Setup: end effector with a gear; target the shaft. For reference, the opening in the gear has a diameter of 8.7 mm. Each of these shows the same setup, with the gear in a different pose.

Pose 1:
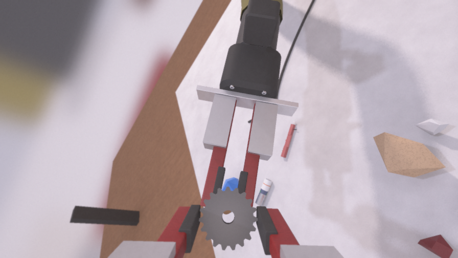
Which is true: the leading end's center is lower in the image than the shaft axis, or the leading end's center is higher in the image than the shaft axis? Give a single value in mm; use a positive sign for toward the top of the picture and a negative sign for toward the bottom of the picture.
-3
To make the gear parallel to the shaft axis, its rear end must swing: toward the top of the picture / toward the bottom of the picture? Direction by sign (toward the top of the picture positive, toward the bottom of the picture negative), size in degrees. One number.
-9
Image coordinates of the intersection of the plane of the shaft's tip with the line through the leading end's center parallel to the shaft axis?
(228, 213)

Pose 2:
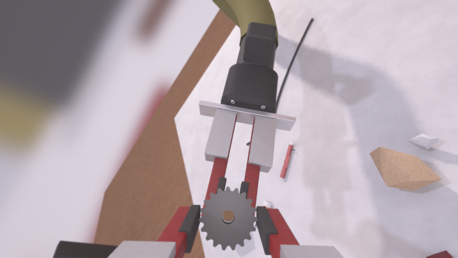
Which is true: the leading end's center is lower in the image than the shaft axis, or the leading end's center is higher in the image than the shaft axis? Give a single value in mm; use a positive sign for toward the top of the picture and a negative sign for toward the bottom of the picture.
0
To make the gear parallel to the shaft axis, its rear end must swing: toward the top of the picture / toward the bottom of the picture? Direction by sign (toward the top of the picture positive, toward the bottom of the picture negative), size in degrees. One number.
0
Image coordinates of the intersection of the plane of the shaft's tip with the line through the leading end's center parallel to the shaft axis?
(228, 215)

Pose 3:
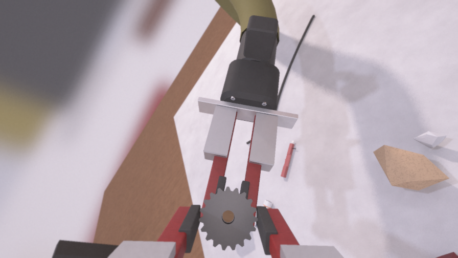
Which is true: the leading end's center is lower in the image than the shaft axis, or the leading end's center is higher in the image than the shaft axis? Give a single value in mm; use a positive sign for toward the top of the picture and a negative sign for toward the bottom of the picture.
0
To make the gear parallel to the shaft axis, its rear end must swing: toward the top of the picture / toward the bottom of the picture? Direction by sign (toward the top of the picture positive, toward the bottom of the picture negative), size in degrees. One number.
0
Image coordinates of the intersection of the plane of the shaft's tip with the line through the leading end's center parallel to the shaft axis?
(228, 215)

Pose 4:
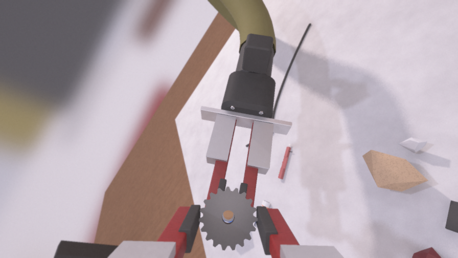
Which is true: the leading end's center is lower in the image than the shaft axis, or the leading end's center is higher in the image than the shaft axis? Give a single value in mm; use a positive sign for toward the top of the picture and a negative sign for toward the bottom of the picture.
0
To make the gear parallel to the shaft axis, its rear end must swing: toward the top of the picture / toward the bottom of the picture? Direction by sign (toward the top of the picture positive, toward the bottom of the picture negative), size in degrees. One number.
0
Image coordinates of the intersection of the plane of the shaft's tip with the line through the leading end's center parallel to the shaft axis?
(228, 213)

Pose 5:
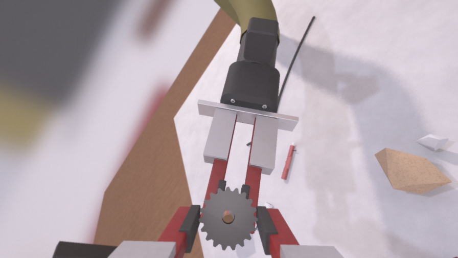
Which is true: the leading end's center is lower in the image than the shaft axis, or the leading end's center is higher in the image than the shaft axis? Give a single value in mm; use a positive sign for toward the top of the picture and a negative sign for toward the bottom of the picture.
3
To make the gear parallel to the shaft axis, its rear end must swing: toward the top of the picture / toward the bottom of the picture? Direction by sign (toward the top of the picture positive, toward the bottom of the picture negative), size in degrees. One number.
0
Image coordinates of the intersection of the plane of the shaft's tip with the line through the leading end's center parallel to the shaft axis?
(228, 216)

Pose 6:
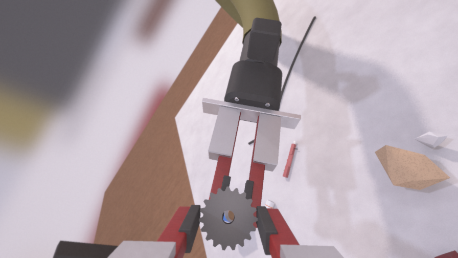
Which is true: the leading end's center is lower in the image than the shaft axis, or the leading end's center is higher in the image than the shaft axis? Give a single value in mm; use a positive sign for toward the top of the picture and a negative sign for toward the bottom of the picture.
-1
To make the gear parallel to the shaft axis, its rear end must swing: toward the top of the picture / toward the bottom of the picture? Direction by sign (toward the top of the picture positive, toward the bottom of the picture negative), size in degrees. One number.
0
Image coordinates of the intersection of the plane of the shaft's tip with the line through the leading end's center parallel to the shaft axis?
(228, 215)

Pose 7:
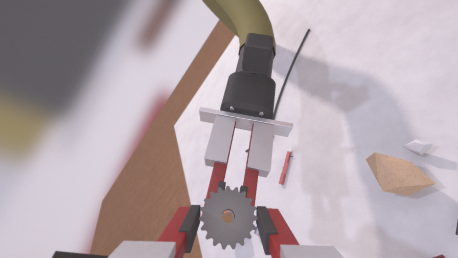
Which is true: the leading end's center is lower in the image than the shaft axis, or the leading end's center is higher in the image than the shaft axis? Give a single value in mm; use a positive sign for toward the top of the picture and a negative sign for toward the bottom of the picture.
1
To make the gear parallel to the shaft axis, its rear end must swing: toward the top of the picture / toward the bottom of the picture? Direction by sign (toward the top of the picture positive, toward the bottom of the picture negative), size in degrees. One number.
-4
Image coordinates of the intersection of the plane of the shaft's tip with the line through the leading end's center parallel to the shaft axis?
(228, 215)

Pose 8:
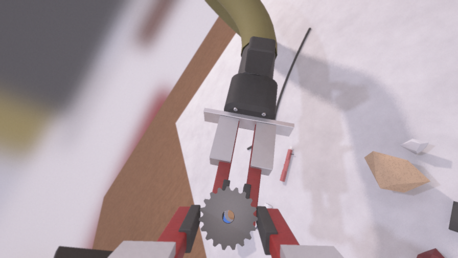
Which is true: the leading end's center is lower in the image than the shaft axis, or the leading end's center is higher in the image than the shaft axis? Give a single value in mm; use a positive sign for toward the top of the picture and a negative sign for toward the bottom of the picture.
0
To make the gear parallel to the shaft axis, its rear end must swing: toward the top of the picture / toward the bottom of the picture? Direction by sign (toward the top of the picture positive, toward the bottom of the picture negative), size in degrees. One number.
-2
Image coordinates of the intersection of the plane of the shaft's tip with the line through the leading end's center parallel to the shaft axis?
(228, 214)
